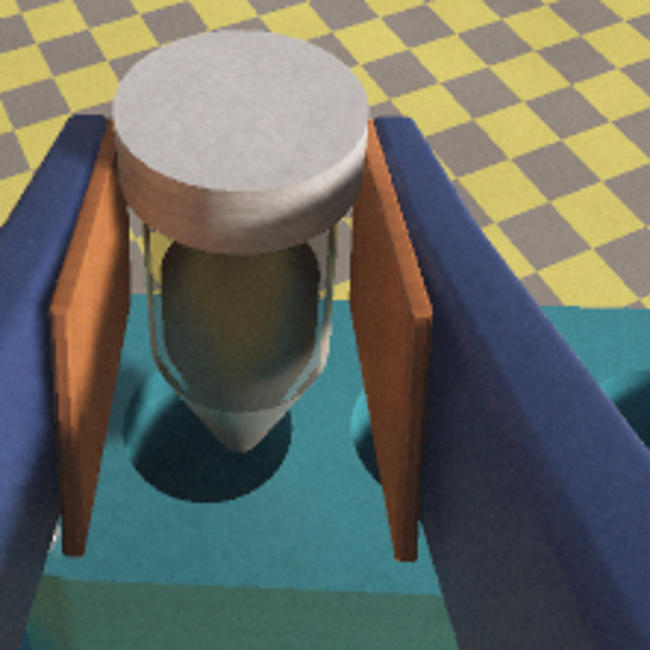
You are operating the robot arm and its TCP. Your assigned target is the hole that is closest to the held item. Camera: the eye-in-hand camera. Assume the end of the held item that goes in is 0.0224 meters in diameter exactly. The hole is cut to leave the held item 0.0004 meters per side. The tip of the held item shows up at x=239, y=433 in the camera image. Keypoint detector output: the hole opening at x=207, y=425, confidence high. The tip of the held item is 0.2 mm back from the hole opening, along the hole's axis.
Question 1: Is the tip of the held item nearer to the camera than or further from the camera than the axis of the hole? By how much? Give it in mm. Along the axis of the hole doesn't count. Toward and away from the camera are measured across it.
nearer, 2 mm

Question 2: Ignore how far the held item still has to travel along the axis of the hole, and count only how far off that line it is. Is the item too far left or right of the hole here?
right

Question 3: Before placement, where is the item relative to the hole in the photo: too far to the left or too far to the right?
It's too far to the right.
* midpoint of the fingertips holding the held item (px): x=240, y=211
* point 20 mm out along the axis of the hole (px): x=204, y=328
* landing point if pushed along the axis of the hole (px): x=239, y=434
